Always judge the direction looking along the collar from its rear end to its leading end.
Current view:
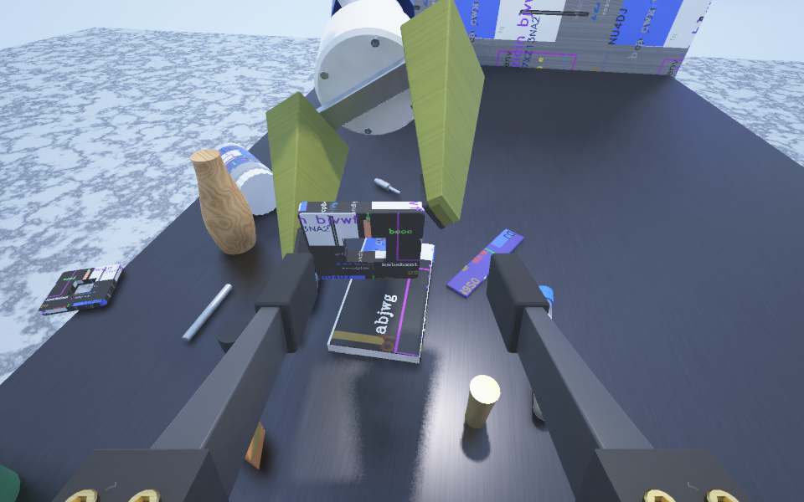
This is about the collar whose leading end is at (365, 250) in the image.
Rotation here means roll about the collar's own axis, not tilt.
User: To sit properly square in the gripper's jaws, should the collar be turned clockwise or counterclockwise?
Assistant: clockwise

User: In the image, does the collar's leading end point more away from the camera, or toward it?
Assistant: toward
